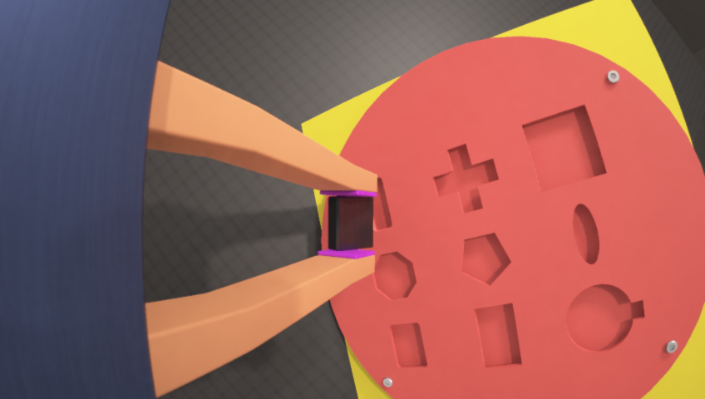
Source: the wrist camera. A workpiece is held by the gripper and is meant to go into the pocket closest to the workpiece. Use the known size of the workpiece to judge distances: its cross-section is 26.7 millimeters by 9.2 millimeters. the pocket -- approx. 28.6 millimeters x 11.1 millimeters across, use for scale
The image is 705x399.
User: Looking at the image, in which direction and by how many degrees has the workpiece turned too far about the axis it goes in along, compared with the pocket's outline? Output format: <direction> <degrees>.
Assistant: clockwise 15
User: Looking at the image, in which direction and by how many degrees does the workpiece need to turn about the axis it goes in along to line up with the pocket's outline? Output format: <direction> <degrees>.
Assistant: counterclockwise 15
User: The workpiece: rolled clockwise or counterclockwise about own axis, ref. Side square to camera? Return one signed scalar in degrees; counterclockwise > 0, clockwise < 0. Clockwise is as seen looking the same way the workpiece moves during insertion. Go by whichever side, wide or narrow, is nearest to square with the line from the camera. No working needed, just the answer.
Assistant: -5
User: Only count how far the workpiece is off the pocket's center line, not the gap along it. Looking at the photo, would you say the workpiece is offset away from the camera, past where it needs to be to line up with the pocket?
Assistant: No
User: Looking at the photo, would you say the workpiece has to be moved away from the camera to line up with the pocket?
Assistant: Yes
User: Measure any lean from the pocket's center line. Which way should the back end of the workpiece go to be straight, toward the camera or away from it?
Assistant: Toward the camera, by 18°.
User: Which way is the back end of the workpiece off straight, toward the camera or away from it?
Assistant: Away from the camera, by 18°.
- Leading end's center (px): (368, 221)
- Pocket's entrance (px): (377, 204)
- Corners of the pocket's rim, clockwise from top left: (364, 182), (380, 177), (391, 226), (374, 231)
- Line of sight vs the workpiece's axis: 50 degrees
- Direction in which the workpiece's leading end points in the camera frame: [0.79, 0.00, 0.62]
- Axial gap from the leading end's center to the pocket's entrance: 15 mm
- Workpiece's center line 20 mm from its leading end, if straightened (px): (347, 223)
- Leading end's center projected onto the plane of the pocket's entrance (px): (382, 220)
